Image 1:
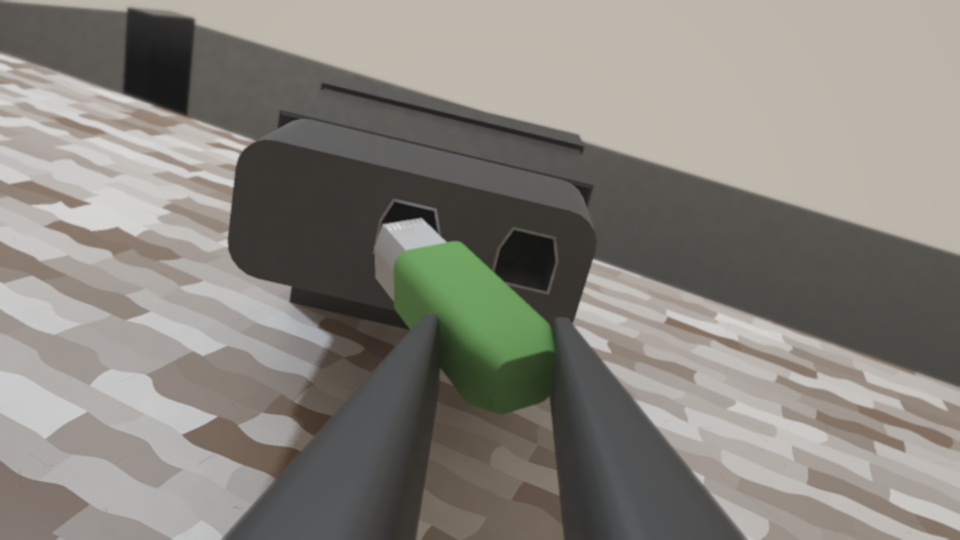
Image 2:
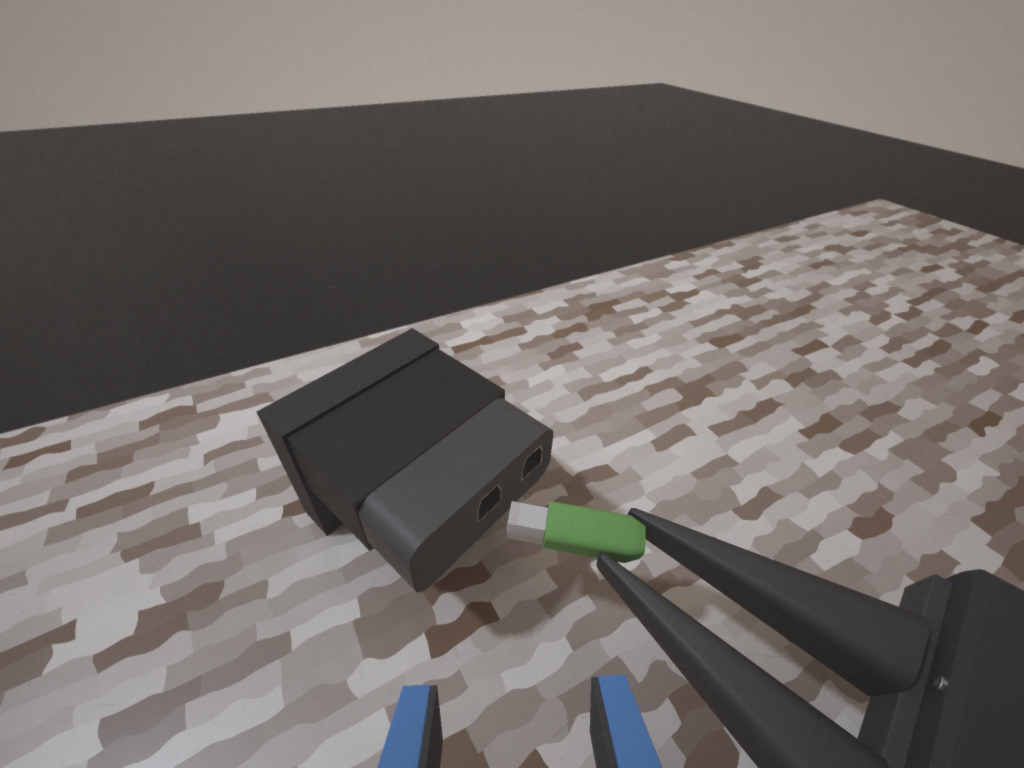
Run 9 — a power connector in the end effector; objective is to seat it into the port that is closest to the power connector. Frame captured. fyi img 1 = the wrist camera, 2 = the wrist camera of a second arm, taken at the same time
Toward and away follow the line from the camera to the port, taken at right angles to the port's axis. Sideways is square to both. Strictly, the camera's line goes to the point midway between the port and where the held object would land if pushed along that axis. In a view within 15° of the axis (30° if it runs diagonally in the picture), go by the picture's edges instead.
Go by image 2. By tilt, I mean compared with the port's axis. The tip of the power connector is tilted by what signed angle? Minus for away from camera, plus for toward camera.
+16°
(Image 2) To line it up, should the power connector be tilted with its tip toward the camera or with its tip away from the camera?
Tilt it 16° with its tip away from the camera.
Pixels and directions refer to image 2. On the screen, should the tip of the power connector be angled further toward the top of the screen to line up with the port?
Yes
